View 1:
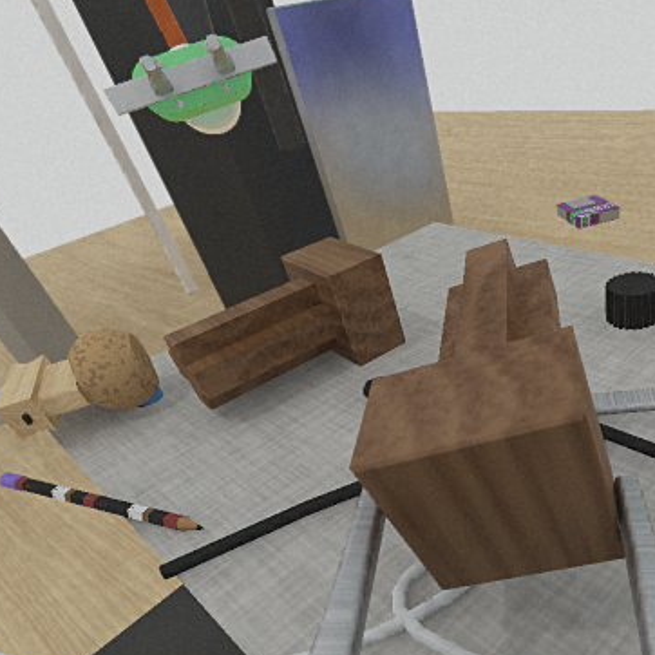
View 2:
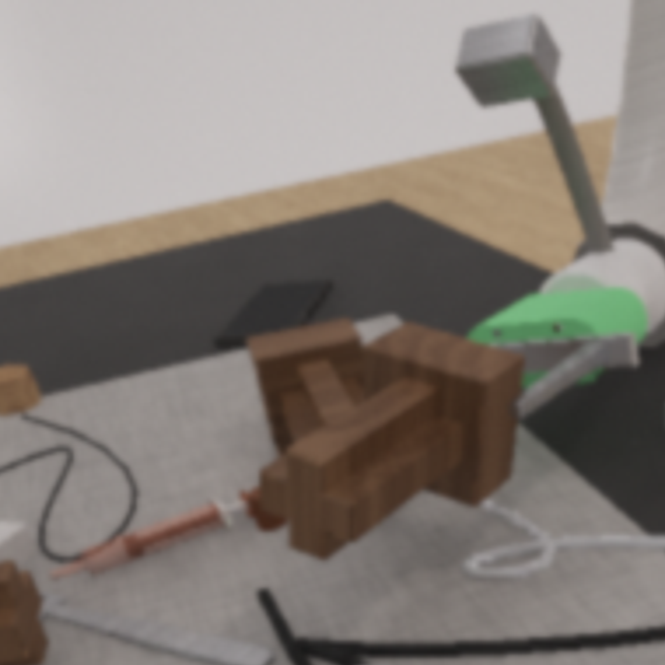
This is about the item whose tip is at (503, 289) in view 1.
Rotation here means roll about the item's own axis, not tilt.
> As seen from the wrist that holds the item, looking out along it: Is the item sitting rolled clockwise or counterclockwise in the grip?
Counterclockwise
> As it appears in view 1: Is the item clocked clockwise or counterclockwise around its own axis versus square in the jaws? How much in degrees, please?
Counterclockwise, 18°
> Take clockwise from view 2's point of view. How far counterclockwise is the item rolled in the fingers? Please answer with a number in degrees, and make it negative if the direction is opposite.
-18
